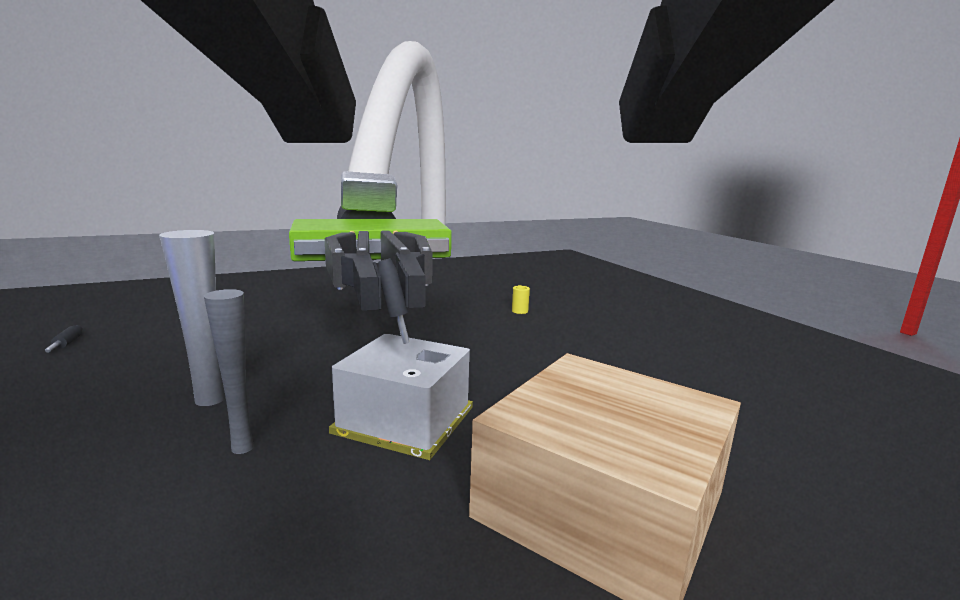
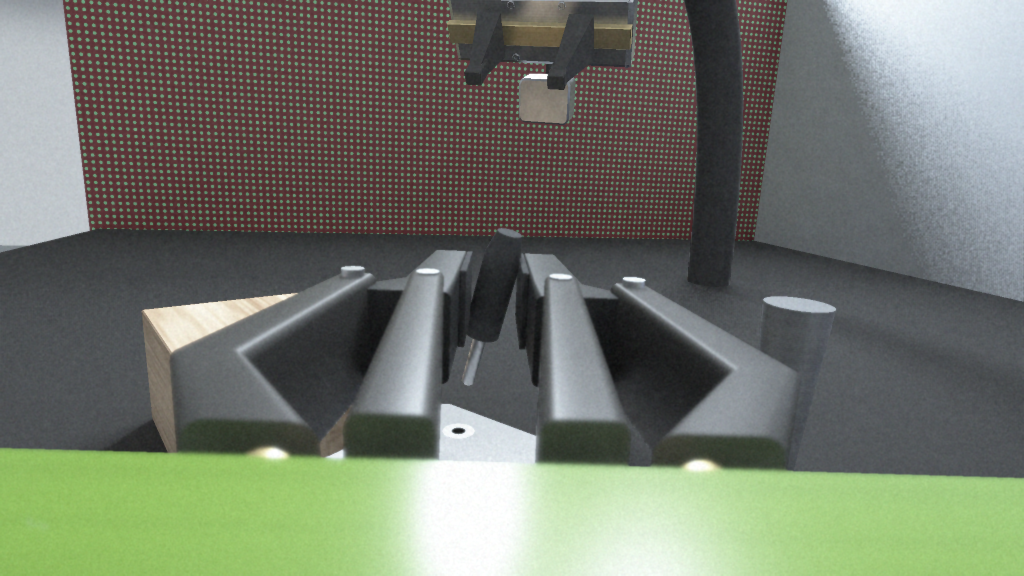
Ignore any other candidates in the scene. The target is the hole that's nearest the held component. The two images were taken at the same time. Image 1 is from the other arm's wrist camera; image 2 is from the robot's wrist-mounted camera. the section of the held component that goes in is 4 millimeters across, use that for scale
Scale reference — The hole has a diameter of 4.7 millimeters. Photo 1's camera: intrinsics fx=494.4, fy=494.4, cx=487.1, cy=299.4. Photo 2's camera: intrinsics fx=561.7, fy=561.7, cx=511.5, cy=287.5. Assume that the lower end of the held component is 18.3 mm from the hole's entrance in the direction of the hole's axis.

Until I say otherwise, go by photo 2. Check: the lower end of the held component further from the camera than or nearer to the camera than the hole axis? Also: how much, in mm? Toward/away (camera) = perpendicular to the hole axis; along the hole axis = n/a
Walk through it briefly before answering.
Photo 2: tip at [467, 382], hole at [458, 431]
Photo 1: tip at [406, 343], hole at [411, 373]
Let g be the gap along the axis, d the offset away from photo 2's camera, and s the offset to the right in photo 2
s ≈ 2.4 mm
In photo 2 it looks 14.7 mm out along the axis: 0.89 g + 0.45 d = 14.7
In photo 1 it looks 17.8 mm out along the axis: 0.9 g - 0.43 d - 0.09 s = 17.8
Solving: g = 18.3 mm, d = -3.6 mm
Answer: 3.6 mm nearer
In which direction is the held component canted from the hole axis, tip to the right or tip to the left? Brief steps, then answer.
Tip at [467, 382]
50 mm back along its center line: [509, 235]
If it were straight, that would be at [472, 223]
The difference has a component of 36.2 px to the right
At about 3.46 px/mm, that's 36.2 / 3.46 = 10.5 mm
Its upper end leans asin(10.5 / 50) = 12° that way, so its tip points to the left
Answer: left
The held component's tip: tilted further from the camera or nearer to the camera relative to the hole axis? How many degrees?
10° further
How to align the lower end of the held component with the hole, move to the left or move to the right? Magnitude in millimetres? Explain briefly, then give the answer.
Tip at [467, 382], hole at [458, 431]
Gap along the axis ≈ 18.3 mm
Pushed straight in, it lands at [465, 436]
Its miss has a component of 7.3 px to the right
Scale that way ≈ 3.09 px/mm
Offset = 7.3 / 3.09 = 2.4 mm
Answer: 2.4 mm left
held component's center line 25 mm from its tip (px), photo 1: [395, 302]
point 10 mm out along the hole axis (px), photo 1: [411, 357]
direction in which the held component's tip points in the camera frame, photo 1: [0.21, 0.96, 0.20]
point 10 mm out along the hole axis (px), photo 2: [459, 402]
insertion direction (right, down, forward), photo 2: [-0.05, 0.98, 0.22]
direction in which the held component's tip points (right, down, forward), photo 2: [-0.26, 0.90, 0.36]
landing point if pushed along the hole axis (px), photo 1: [406, 371]
